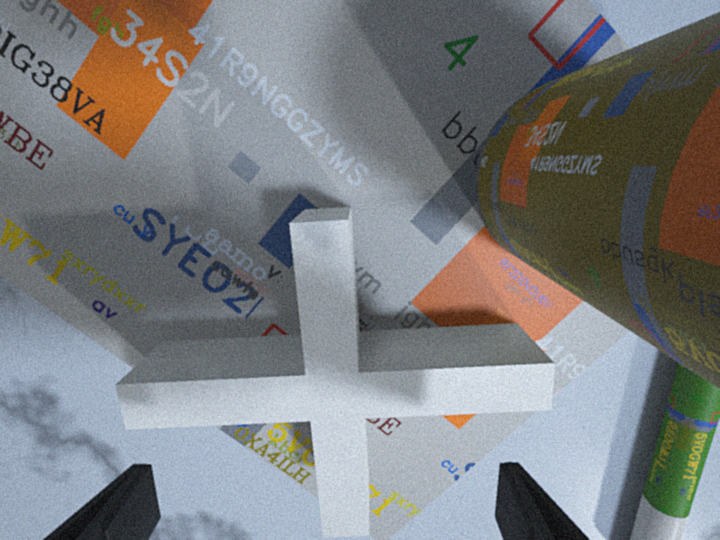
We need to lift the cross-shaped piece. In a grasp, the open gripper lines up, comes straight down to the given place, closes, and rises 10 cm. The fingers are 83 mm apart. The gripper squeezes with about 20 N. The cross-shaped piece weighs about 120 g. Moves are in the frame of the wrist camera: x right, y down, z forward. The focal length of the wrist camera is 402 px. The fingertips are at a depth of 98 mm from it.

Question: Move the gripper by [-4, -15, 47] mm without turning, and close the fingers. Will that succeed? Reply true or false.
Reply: false
